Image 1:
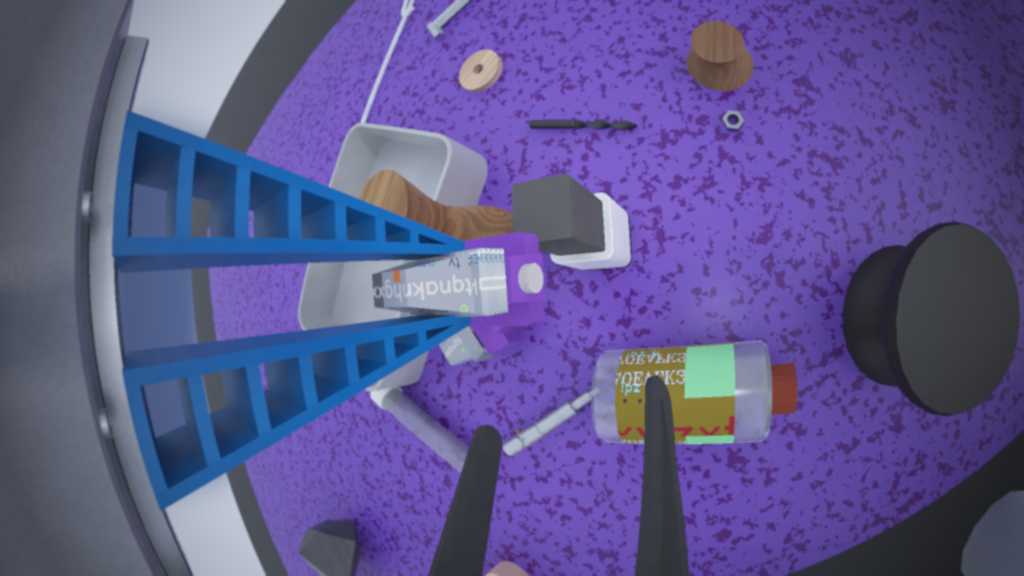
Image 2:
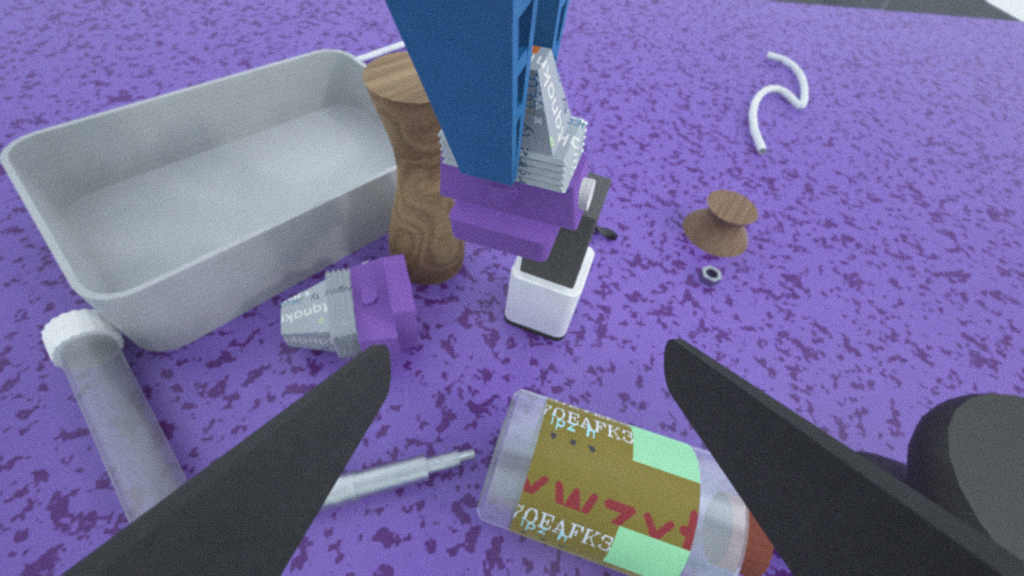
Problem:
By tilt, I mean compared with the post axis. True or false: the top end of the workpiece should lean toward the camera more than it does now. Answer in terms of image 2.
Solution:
False
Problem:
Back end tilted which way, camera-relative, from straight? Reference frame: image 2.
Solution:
Toward the camera.
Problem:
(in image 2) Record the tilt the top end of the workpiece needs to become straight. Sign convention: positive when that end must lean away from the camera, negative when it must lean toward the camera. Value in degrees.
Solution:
5°
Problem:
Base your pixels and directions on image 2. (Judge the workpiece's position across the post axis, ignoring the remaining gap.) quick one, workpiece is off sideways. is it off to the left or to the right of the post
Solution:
to the left
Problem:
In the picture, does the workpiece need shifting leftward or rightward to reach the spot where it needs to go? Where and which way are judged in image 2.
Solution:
It needs shifting rightward.
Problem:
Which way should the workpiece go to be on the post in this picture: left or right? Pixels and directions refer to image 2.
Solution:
right
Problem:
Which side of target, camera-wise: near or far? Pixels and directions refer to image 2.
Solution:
Near.
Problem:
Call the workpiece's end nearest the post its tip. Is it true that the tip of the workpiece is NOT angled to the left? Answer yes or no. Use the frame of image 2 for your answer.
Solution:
yes
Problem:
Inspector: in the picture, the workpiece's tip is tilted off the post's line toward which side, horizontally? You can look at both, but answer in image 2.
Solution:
Right
